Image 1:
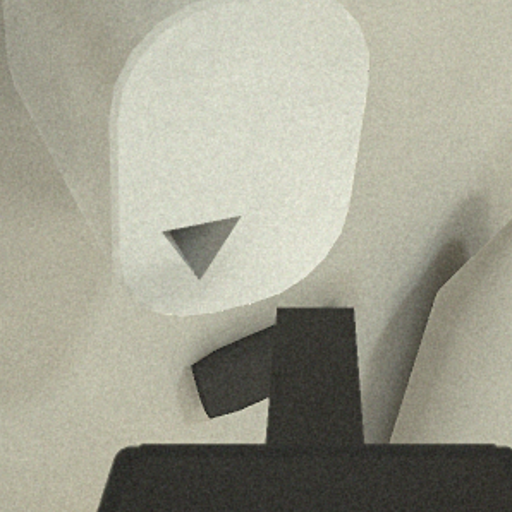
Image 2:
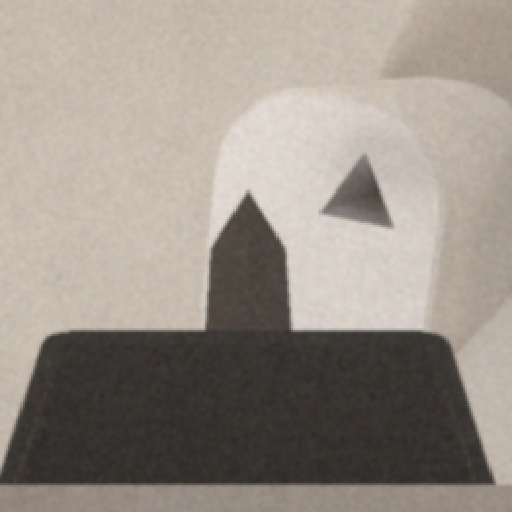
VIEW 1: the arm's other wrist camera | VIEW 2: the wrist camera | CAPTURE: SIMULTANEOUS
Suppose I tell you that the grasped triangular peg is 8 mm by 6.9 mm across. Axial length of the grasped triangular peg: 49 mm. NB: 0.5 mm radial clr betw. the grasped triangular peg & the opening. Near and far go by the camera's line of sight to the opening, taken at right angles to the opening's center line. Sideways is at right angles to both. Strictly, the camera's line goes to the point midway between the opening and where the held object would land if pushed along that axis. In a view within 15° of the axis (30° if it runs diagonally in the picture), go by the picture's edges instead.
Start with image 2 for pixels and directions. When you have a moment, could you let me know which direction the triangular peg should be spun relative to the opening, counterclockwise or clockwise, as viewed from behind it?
Clockwise

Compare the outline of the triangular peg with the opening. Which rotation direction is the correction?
Clockwise

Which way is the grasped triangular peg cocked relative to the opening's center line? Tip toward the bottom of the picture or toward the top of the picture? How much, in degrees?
Up, 27°

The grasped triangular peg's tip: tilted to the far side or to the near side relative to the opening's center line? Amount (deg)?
Far side, 18°

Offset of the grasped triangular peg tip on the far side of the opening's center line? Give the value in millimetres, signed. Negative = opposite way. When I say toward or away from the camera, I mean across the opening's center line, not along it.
5.2

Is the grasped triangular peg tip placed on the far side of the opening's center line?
Yes
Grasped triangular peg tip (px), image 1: (315, 327)
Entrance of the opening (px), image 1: (201, 243)
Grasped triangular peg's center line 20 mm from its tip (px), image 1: (315, 433)
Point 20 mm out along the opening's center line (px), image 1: (273, 354)
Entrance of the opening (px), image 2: (359, 198)
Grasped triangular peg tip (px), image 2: (248, 228)
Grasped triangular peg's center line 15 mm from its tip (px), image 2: (248, 306)
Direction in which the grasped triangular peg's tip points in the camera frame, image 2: [0.00, -0.40, 0.92]
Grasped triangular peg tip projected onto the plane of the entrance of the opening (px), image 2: (318, 202)
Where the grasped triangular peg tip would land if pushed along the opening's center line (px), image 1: (242, 224)

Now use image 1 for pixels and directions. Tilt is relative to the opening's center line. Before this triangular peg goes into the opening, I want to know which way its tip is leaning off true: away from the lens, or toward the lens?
Away from the lens
